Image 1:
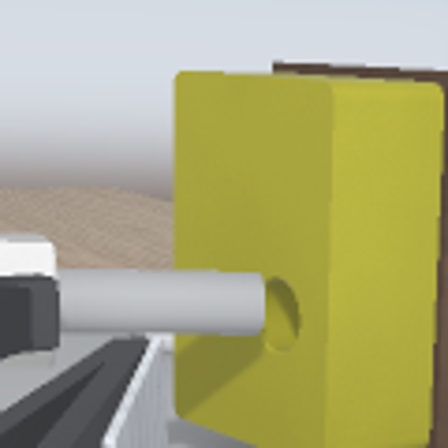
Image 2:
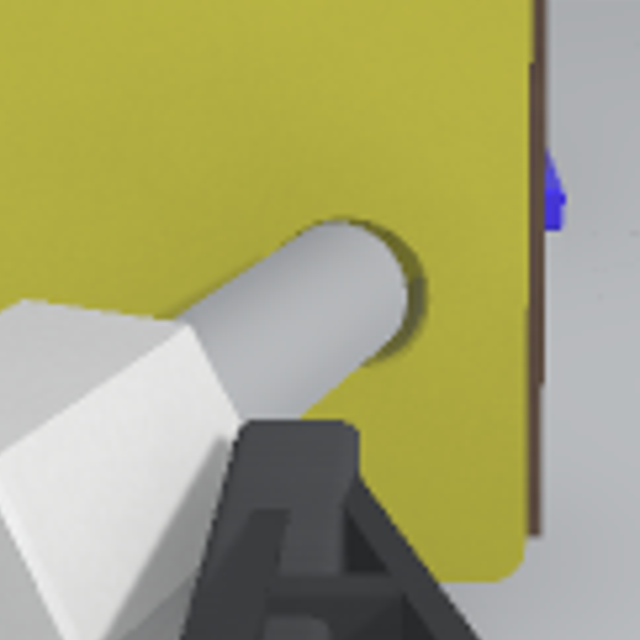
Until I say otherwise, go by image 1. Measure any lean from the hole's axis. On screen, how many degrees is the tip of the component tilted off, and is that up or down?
6°, down
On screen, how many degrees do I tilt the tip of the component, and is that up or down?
6°, up
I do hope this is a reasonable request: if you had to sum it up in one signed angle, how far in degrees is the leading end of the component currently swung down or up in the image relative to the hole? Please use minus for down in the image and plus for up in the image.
-6°
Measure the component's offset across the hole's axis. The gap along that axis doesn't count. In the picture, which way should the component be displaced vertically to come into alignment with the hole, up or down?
Down
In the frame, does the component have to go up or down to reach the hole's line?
It has to go down in the frame.
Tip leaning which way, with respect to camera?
Toward the camera.
